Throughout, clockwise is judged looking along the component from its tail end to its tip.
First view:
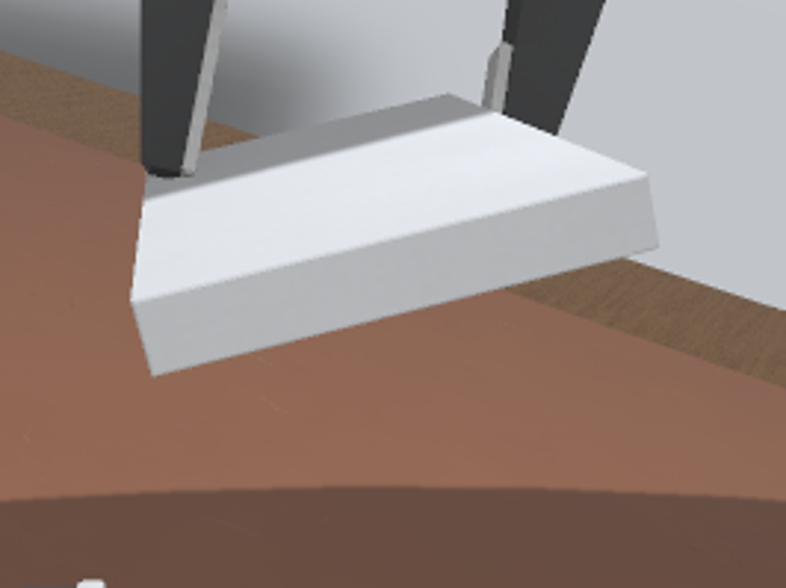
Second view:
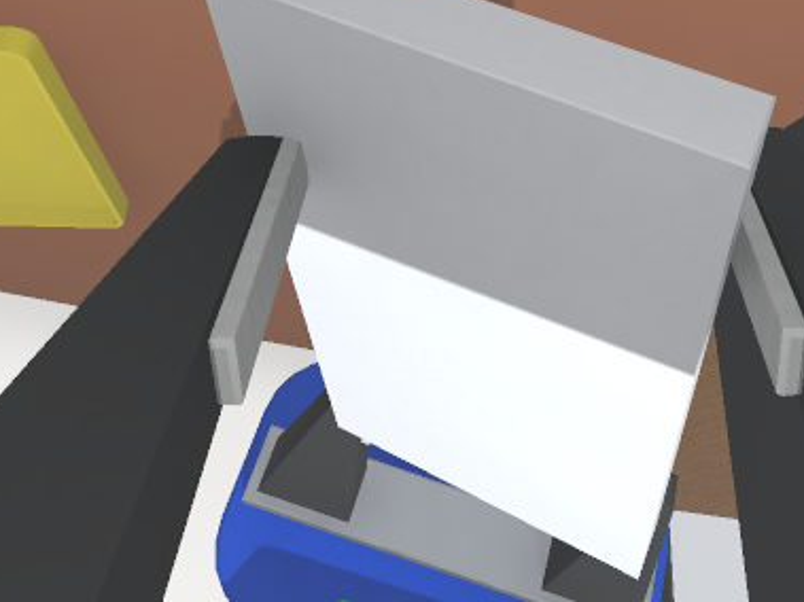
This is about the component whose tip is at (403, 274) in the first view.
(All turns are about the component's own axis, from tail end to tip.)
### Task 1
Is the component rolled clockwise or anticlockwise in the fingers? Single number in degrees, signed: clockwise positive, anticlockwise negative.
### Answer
26
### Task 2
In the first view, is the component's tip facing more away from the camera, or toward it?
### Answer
Toward
